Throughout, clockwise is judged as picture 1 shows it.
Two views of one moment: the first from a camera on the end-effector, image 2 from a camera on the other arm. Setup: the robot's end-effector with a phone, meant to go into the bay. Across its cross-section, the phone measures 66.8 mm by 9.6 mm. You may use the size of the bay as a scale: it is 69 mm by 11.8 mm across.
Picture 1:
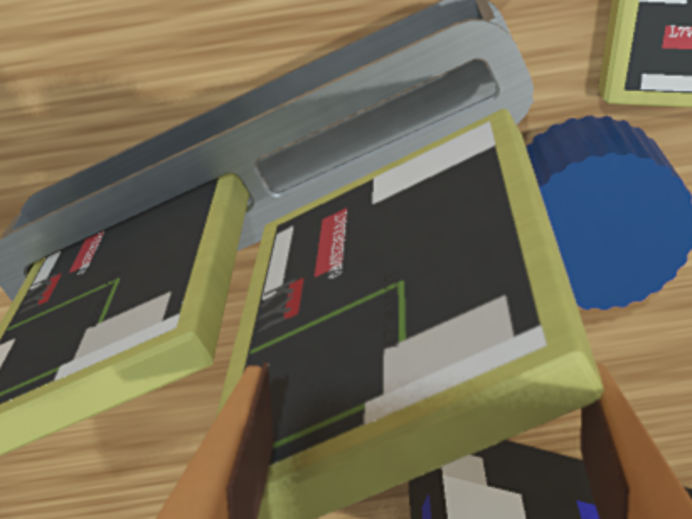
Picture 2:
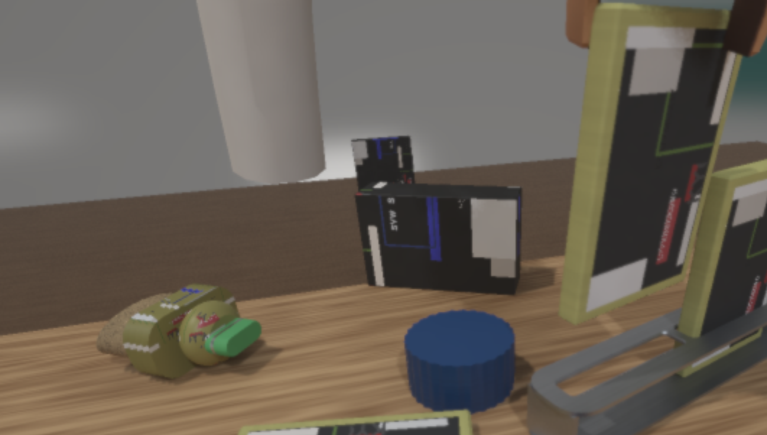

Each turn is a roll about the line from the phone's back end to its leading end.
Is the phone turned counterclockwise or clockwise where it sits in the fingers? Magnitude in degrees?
27° counterclockwise
